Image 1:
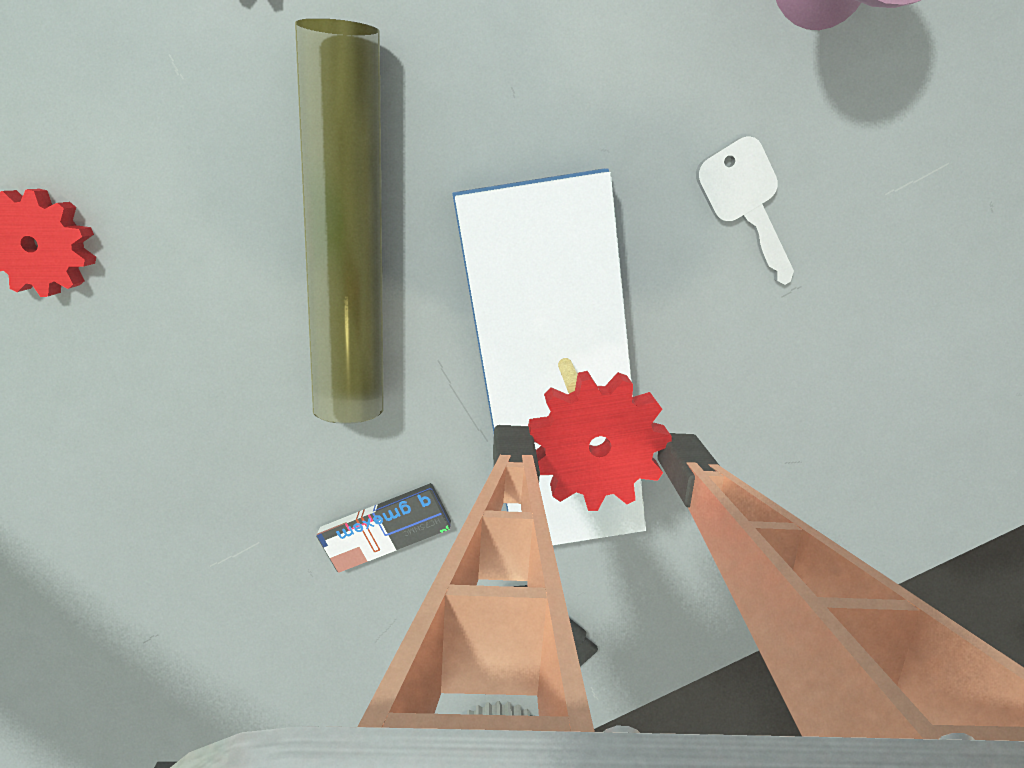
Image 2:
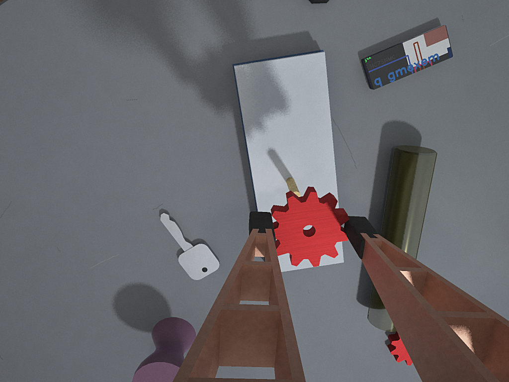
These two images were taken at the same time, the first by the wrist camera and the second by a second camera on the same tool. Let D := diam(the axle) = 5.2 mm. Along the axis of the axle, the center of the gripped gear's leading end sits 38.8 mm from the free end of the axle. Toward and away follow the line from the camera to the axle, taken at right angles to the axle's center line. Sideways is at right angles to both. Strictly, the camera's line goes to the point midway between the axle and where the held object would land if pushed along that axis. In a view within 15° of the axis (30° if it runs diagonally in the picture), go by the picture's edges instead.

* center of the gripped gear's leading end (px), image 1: (595, 435)
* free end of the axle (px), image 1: (575, 389)
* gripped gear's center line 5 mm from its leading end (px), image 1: (598, 443)
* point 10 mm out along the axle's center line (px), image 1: (579, 399)
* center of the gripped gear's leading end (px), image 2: (306, 224)
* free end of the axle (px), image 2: (296, 196)
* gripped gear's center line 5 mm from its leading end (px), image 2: (308, 228)
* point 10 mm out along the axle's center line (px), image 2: (298, 202)
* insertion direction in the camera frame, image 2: [-0.04, -0.31, 0.95]
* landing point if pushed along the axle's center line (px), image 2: (295, 196)
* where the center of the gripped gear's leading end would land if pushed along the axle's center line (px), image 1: (575, 389)
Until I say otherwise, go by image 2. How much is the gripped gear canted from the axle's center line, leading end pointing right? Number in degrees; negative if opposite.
0
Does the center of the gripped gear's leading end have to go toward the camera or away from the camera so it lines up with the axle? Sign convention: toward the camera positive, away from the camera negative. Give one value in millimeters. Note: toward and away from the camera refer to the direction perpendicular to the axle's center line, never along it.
+0.1
